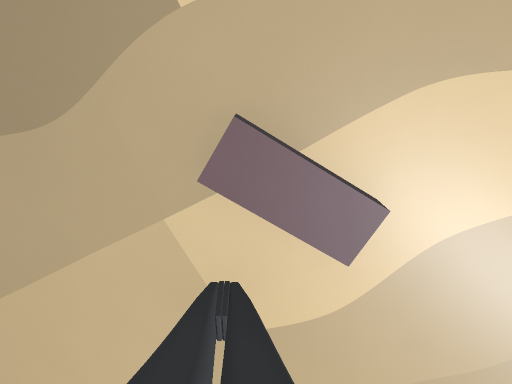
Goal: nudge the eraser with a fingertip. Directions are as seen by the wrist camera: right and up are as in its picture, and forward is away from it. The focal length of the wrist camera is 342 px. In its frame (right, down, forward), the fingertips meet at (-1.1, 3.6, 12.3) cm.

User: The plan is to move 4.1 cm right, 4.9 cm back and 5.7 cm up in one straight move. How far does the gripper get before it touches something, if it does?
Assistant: All the way

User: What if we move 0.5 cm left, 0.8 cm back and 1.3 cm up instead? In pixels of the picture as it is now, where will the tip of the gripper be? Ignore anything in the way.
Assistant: (208, 260)

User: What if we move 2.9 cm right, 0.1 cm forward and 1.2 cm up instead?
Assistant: (305, 257)

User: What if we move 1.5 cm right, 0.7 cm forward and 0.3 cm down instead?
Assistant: (266, 294)
